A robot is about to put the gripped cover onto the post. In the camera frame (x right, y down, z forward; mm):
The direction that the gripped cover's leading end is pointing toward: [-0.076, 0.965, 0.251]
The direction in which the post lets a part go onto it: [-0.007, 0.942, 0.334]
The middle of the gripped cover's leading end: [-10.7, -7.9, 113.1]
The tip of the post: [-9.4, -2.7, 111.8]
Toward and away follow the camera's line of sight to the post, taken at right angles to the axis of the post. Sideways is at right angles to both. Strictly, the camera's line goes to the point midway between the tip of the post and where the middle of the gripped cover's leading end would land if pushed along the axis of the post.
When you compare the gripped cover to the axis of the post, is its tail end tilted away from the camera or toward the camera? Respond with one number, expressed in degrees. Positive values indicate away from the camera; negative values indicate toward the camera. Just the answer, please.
5
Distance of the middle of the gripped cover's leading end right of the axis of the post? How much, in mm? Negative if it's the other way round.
-1
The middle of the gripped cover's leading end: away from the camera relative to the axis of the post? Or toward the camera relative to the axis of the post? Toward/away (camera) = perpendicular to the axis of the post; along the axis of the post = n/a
Away
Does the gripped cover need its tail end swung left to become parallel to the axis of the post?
Yes
